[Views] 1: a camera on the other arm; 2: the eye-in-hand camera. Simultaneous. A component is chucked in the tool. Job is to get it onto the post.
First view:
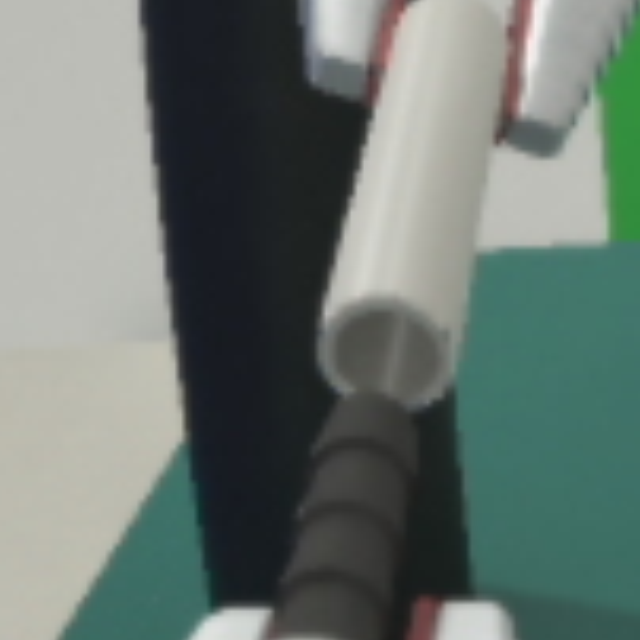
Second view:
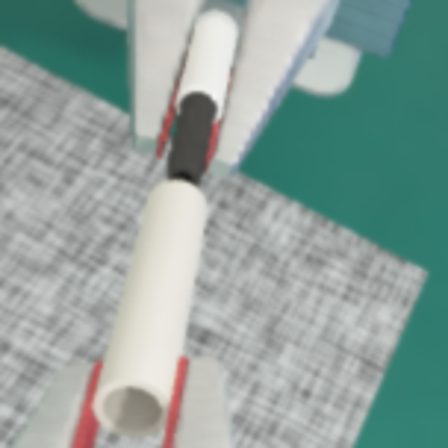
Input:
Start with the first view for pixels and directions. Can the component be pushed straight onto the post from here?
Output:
Yes. It's lined up and straight, so slide it straight on.
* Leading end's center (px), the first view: (386, 357)
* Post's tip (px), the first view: (371, 425)
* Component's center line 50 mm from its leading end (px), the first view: (450, 50)
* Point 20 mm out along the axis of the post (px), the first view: (403, 275)
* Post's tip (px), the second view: (182, 180)
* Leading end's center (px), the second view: (177, 206)
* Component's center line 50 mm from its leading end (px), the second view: (133, 402)
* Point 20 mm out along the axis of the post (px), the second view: (169, 243)
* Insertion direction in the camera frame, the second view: [-0.04, -0.62, 0.79]
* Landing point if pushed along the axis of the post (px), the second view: (182, 180)
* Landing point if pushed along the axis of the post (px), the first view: (371, 425)
